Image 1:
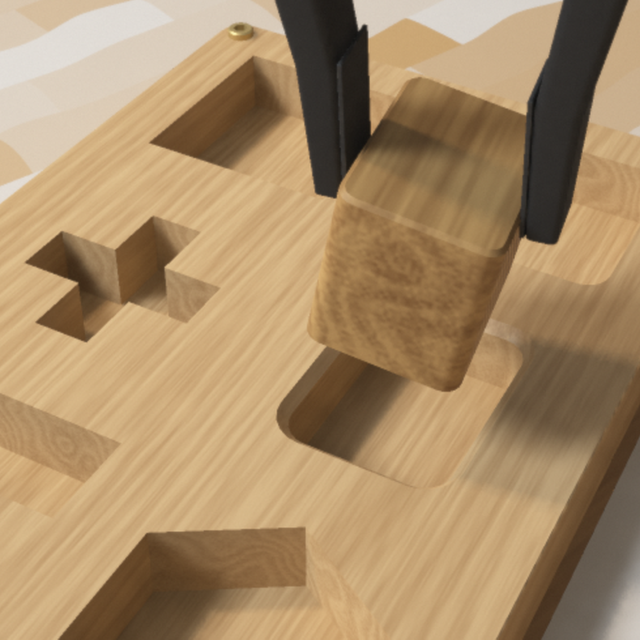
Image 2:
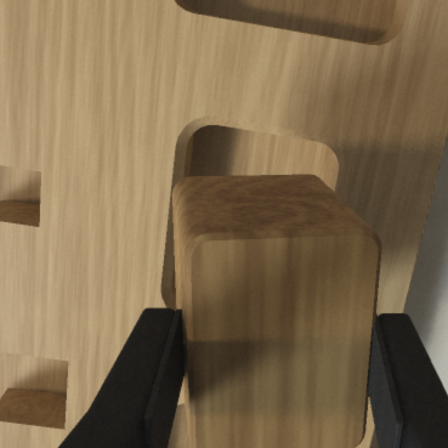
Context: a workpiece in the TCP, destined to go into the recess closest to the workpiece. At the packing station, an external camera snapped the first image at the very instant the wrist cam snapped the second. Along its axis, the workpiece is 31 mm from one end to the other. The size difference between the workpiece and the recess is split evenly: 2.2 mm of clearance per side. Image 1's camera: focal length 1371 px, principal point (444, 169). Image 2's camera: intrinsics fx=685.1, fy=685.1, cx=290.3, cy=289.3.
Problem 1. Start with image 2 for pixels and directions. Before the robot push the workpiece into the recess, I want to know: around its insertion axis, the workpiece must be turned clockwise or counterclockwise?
Clockwise
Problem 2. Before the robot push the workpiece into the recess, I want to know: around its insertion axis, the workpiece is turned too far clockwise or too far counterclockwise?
Too far counterclockwise
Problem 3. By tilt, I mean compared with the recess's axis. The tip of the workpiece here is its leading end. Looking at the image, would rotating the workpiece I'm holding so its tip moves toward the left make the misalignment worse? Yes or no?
Yes
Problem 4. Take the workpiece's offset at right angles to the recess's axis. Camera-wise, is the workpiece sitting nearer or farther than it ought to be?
farther
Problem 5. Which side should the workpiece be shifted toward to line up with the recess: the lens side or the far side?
the lens side
